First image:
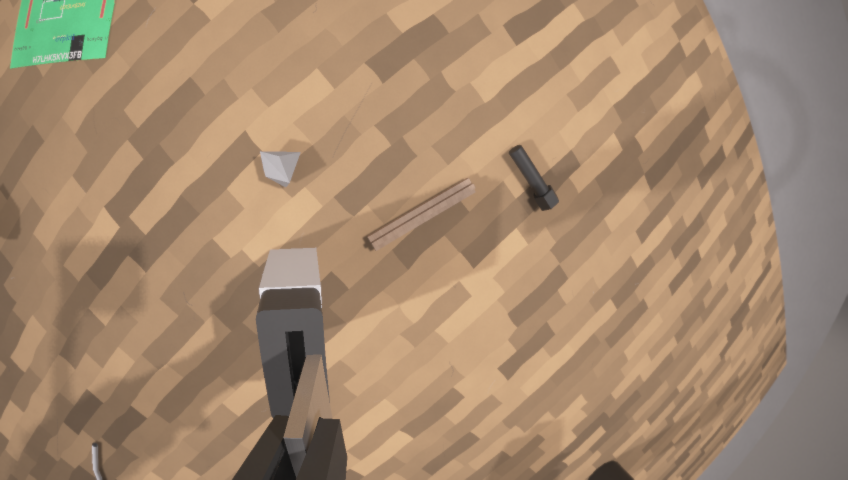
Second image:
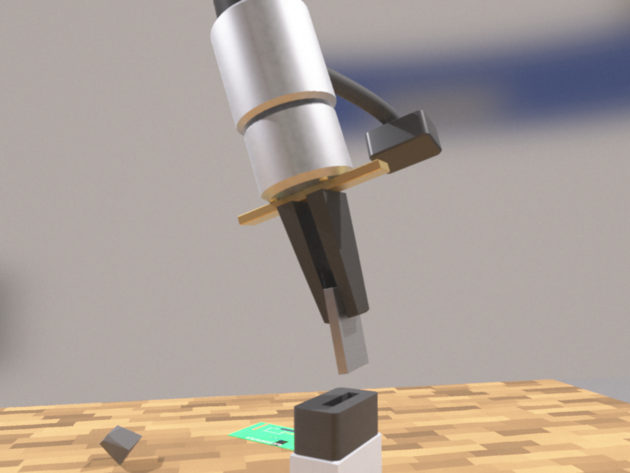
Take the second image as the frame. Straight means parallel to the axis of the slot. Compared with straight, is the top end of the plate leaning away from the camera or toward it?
Away

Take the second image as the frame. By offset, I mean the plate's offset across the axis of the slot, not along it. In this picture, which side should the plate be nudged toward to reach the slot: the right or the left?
It should be nudged toward the left.

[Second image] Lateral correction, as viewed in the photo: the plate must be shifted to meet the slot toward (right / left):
Left

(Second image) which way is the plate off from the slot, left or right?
right

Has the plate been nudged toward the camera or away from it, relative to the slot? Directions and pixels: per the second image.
Toward it

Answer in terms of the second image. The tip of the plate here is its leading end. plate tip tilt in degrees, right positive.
10

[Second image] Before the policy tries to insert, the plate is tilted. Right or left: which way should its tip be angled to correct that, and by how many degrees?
Left, 10 degrees
